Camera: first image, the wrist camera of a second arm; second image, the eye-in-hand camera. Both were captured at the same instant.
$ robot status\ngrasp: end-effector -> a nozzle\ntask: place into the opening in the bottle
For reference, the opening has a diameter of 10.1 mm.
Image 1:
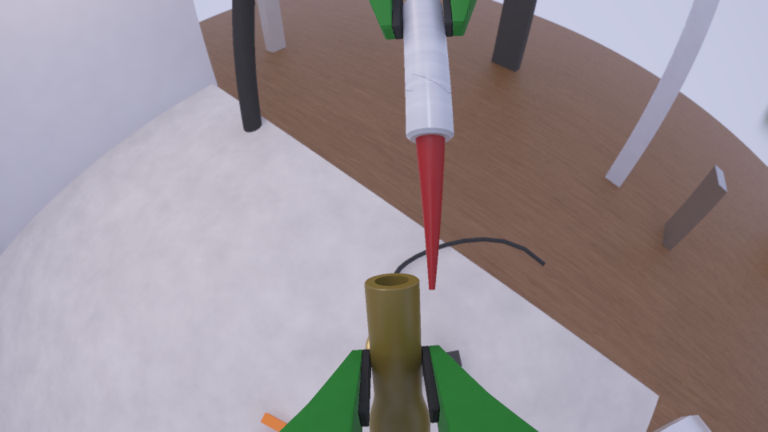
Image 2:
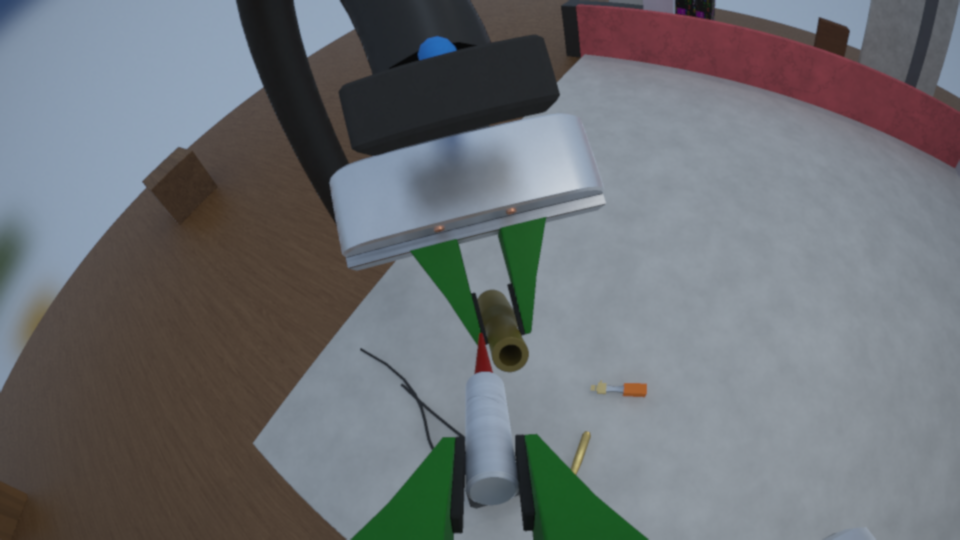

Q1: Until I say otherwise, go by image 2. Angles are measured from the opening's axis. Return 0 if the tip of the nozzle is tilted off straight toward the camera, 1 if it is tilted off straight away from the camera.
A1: 0
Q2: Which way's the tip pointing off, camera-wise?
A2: Toward the camera.
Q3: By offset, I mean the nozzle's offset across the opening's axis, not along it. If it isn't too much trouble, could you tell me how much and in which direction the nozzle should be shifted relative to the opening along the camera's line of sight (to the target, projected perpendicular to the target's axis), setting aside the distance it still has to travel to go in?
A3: 13 mm away from the camera
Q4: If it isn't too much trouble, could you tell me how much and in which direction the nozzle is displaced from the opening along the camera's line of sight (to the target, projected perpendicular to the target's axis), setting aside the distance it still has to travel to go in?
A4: 13 mm toward the camera
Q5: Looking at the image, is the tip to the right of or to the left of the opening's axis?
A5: left
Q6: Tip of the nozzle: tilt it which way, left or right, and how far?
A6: 3.6° to the left
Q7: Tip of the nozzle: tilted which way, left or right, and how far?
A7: 3.6° to the right
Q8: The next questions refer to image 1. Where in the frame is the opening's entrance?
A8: (391, 280)
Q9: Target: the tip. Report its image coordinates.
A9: (432, 289)
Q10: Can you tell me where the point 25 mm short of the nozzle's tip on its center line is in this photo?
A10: (431, 191)
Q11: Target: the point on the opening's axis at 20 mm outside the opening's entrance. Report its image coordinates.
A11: (387, 212)
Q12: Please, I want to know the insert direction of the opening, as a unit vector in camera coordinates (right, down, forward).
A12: [0.06, 0.99, 0.08]
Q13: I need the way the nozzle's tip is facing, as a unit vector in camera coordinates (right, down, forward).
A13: [0.00, 1.00, -0.08]
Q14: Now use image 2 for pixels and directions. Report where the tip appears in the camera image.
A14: (480, 334)
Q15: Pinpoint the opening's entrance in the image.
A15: (510, 355)
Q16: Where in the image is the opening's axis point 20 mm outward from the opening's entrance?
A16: (517, 372)
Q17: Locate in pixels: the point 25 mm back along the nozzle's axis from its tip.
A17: (483, 364)
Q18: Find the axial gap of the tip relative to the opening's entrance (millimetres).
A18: 1
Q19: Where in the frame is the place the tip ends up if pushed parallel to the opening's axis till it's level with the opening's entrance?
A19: (480, 334)
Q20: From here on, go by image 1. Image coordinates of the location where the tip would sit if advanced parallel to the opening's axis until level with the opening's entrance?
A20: (432, 292)
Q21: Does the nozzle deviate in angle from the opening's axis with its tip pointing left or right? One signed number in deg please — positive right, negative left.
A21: -2.7
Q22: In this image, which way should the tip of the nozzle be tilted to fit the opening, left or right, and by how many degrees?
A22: Right, 2.7 degrees
